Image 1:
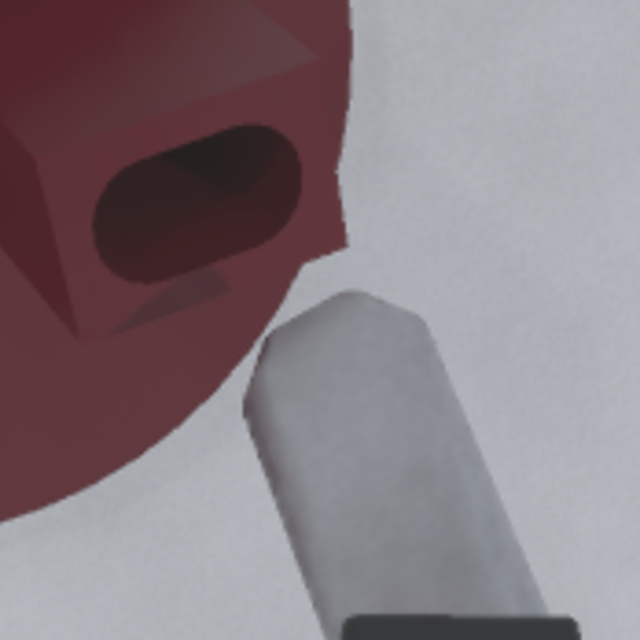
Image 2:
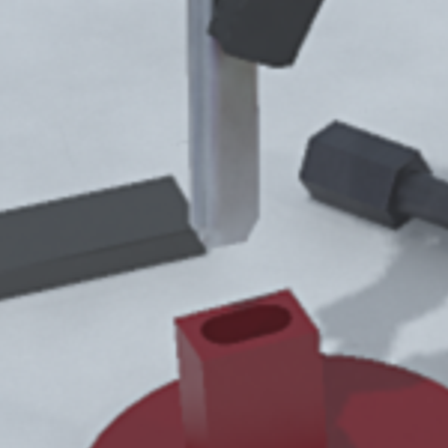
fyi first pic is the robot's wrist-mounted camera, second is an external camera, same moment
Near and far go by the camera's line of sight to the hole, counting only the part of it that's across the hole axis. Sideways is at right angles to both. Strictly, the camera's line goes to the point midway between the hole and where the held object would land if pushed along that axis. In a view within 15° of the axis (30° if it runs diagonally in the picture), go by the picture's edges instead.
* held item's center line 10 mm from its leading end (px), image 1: (363, 443)
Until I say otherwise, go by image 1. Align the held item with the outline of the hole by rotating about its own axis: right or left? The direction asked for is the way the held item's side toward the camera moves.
right
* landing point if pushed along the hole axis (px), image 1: (227, 236)
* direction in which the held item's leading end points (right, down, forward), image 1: [-0.30, -0.84, 0.44]
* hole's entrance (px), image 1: (199, 204)
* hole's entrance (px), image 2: (246, 324)
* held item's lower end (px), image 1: (317, 327)
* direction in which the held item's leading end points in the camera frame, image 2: [-0.01, 0.97, 0.23]
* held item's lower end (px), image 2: (225, 243)
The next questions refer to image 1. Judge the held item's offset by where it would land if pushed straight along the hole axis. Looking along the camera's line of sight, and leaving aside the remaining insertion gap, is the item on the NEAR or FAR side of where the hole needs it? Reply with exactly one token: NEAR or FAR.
FAR
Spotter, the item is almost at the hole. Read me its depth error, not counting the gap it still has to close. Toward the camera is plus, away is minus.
-3 mm
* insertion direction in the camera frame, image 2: [0.02, 0.82, 0.57]
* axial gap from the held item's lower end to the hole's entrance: 15 mm
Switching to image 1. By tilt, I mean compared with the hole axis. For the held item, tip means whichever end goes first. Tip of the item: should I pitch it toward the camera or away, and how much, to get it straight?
Away, 12°
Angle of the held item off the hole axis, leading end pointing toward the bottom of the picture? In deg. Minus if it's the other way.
-18
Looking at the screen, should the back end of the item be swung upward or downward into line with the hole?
upward
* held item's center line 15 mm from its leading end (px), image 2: (224, 153)
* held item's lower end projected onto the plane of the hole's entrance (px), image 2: (231, 317)
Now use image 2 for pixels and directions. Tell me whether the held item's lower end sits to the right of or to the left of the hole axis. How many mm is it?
2 mm left
